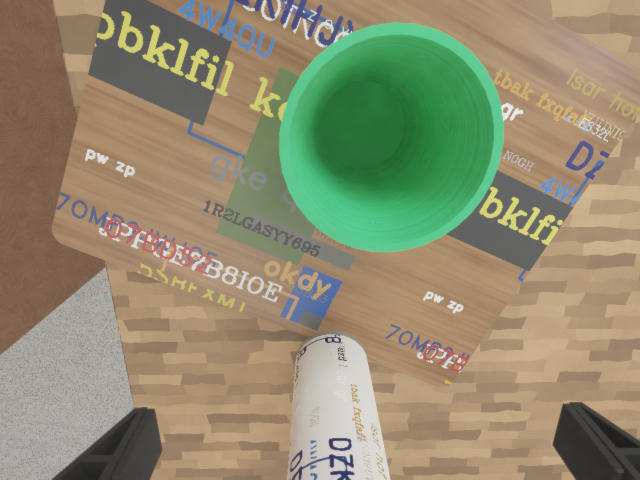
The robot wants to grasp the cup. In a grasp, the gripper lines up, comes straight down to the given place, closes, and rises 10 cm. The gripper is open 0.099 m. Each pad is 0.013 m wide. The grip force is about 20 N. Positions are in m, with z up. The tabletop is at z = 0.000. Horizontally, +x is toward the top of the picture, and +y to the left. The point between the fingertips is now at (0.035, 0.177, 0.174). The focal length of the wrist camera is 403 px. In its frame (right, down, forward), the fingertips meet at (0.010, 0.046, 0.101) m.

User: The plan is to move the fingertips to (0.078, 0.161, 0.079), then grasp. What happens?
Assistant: It's held firmly, and lifts cleanly.

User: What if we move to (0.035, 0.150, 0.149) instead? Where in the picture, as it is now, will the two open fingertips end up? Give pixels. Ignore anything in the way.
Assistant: (278, 363) and (598, 359)
